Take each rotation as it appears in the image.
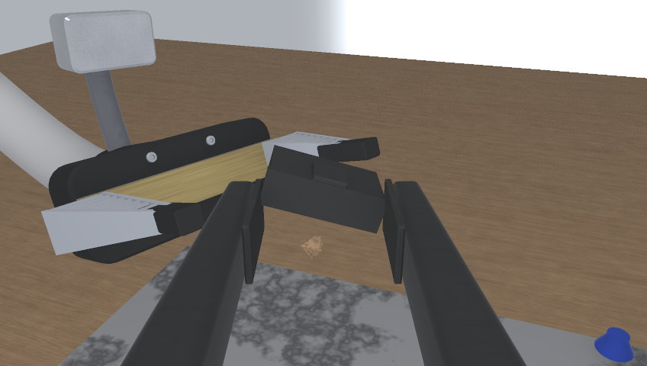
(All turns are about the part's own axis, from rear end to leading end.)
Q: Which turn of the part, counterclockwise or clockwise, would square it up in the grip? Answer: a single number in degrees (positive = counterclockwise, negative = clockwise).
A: 17
